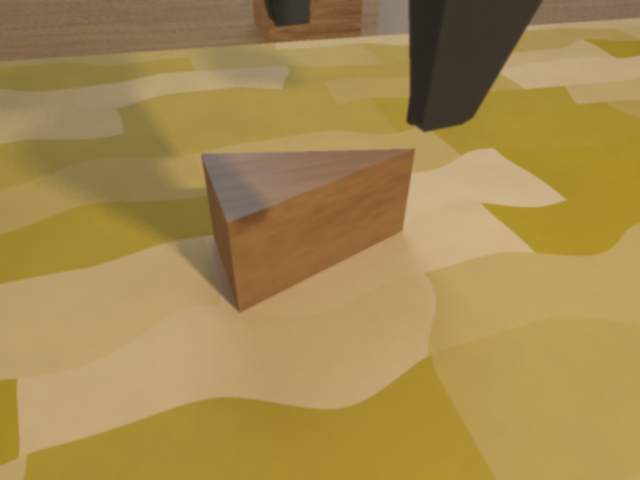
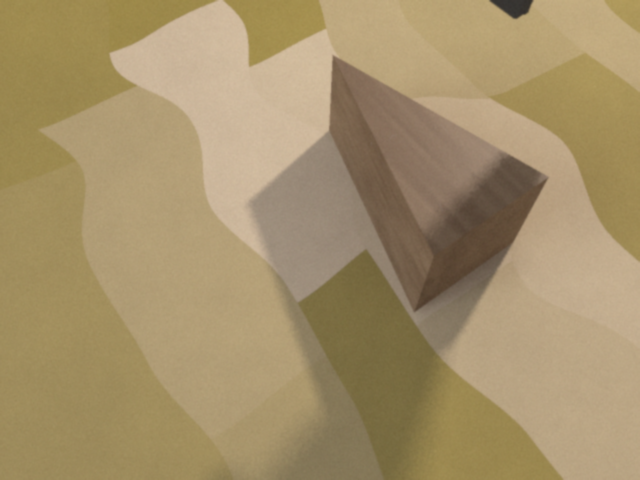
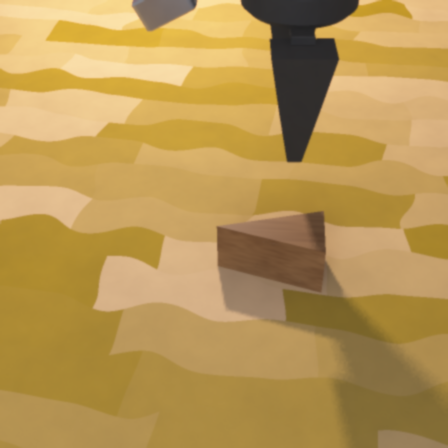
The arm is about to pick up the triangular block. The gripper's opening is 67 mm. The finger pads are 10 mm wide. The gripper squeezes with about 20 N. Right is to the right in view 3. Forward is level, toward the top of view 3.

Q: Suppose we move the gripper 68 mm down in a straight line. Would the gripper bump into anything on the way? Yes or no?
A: Yes
